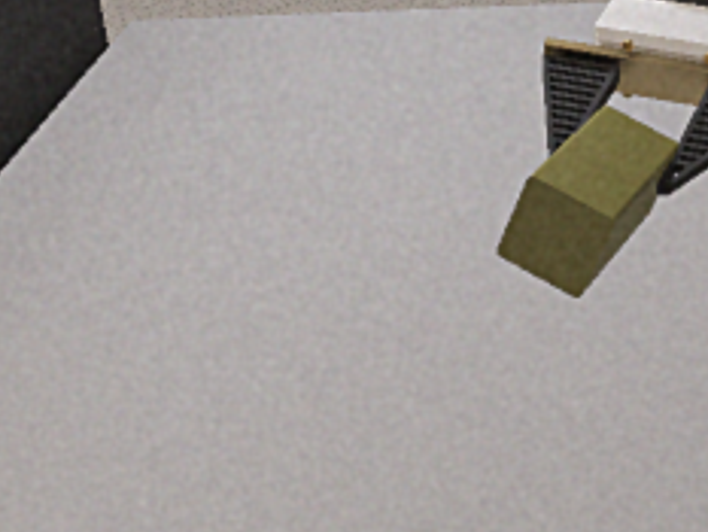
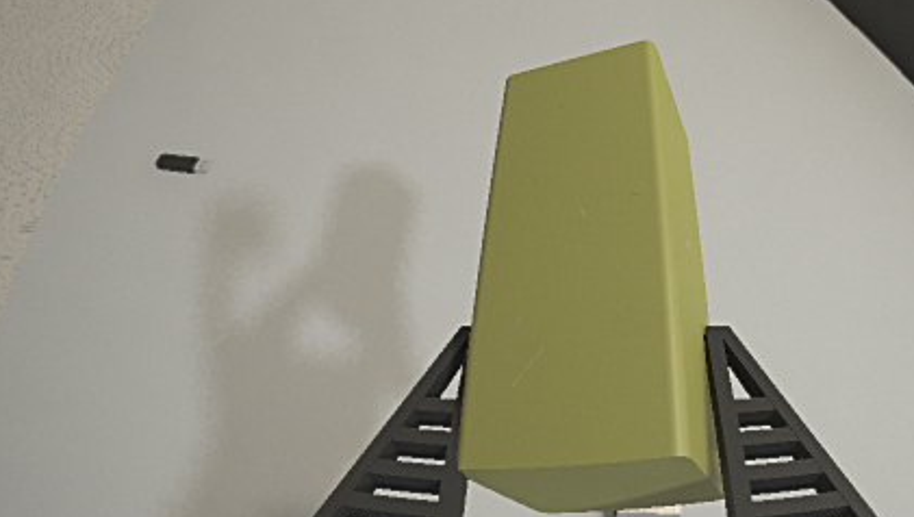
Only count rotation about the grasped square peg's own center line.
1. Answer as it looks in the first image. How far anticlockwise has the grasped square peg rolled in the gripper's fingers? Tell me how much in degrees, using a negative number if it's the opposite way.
-19
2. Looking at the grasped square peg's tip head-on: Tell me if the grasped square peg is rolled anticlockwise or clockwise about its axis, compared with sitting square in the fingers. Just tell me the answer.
clockwise
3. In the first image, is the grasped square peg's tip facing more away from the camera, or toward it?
toward
